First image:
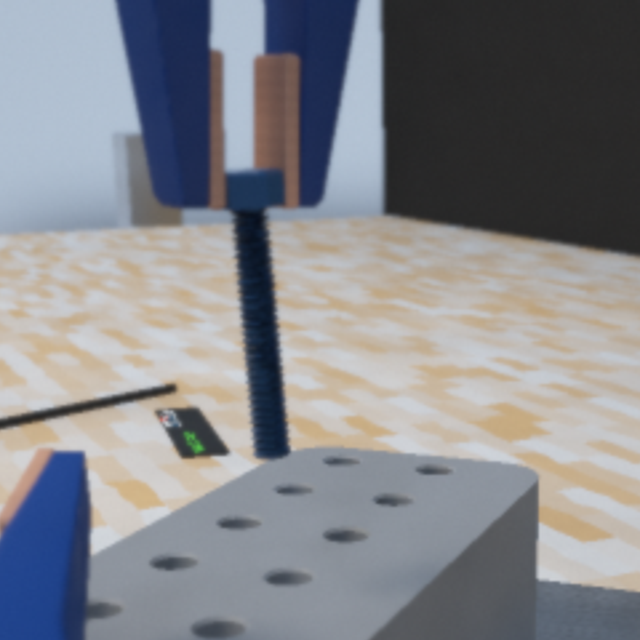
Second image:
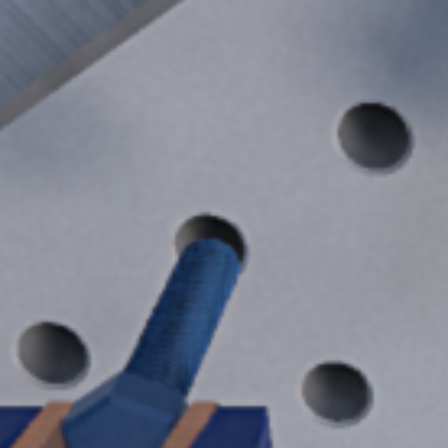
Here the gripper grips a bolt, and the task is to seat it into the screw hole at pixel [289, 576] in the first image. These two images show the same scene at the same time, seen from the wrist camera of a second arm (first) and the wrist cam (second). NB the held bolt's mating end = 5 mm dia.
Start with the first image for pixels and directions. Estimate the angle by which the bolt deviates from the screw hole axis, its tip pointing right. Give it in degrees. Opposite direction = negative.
3

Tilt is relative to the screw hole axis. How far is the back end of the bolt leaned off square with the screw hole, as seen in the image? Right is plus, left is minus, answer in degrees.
-3°

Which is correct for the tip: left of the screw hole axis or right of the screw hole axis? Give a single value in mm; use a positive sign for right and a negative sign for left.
-2

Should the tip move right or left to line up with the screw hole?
right

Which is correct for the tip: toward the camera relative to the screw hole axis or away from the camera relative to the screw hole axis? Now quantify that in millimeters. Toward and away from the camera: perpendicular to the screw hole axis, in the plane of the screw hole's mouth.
8 mm toward
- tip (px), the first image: [272, 454]
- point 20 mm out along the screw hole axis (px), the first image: [284, 435]
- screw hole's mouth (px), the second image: [208, 248]
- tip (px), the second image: [210, 263]
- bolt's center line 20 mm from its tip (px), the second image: [165, 362]
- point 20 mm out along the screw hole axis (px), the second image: [155, 332]
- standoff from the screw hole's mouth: 19 mm
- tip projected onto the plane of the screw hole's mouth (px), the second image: [257, 187]
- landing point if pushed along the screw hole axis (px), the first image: [277, 597]

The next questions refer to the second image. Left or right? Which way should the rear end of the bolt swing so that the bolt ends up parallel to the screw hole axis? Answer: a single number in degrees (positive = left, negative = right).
3

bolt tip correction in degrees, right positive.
3
